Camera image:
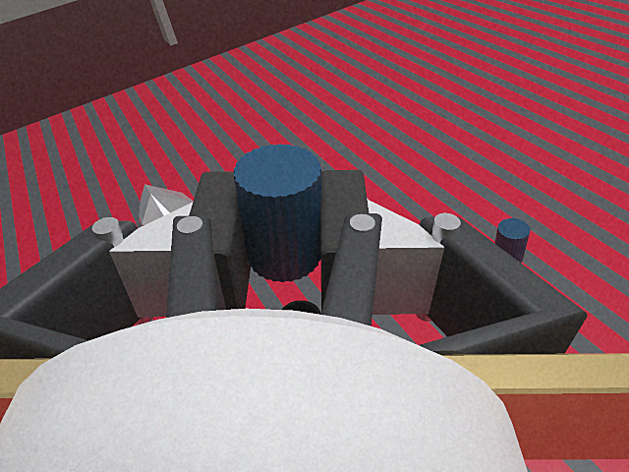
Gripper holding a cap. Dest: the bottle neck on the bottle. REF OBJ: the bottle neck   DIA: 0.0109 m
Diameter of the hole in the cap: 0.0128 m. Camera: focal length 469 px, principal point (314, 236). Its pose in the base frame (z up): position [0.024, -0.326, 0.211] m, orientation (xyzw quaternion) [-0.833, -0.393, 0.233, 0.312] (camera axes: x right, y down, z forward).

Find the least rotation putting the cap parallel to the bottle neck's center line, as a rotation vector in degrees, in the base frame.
[-1, -2, 0]
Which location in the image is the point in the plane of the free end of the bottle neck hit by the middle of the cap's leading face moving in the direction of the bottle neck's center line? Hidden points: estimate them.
(289, 316)
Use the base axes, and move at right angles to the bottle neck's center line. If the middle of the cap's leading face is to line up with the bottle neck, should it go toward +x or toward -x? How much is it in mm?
+x, 1.4 mm
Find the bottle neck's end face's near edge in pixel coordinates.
(301, 334)
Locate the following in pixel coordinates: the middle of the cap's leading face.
(284, 253)
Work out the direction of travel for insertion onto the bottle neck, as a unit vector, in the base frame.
[-0.04, -0.13, -0.99]
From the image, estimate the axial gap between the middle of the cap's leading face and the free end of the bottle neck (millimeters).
22.4 mm
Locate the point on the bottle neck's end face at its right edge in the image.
(321, 314)
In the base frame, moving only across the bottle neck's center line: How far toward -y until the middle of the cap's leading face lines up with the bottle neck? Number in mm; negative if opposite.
-2.1
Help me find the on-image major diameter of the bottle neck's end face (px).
43 px
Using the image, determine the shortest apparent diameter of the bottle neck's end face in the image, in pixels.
34 px
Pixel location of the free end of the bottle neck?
(300, 316)
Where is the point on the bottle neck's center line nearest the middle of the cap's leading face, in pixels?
(296, 253)
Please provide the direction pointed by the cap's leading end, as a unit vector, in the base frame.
[-0.08, -0.10, -0.99]
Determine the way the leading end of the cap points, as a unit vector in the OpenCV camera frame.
[0.01, 0.71, 0.70]
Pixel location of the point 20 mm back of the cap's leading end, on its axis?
(278, 181)
